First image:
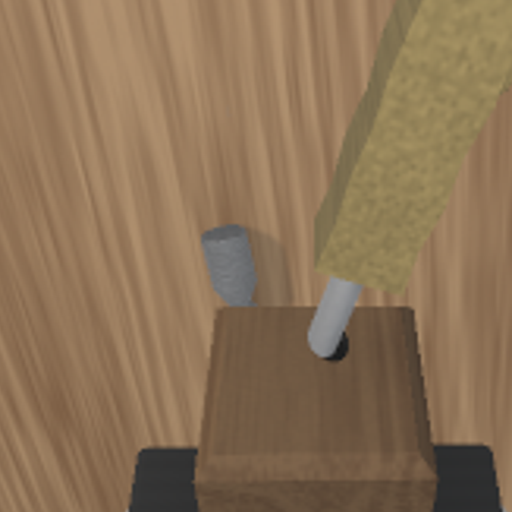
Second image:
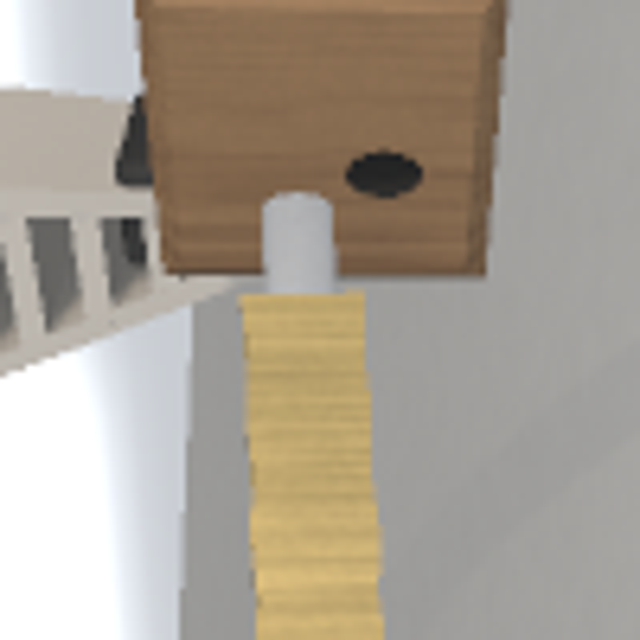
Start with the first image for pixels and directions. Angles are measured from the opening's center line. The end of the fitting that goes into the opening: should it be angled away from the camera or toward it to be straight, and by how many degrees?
Away from the camera, 4°

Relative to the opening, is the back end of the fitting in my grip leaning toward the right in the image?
Yes

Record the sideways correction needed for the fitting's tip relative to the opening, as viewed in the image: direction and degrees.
Right, 18°

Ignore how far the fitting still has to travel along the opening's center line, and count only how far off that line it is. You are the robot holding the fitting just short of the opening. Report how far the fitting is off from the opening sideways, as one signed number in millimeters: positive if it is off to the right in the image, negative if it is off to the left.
-1 mm

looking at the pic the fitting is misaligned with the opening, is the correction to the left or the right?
to the right

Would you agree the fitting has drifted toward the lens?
Yes

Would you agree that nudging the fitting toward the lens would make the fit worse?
Yes
